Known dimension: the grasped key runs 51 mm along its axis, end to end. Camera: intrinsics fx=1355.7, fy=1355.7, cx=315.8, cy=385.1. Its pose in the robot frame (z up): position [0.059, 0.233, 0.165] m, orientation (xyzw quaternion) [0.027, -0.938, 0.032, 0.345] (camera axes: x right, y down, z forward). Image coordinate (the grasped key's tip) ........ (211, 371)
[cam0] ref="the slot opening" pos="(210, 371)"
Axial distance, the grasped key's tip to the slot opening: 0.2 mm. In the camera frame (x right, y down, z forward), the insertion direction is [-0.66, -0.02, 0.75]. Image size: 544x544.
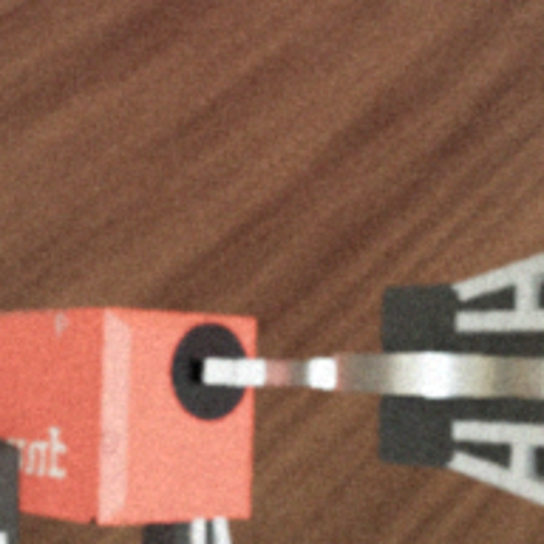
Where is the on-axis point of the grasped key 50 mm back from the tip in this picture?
(532, 378)

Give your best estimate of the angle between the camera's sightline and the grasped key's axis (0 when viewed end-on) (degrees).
37 degrees

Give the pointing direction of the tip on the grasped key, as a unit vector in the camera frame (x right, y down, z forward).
[-0.66, -0.02, 0.75]

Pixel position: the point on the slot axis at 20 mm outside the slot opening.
(319, 373)

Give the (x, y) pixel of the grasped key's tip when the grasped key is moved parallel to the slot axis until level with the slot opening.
(210, 371)

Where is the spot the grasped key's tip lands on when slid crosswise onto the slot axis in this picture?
(211, 371)

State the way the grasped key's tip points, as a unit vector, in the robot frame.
[0.02, -0.06, -1.00]

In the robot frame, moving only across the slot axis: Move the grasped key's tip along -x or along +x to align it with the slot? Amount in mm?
0.0 mm

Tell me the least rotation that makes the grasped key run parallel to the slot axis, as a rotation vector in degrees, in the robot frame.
[0, 0, 0]
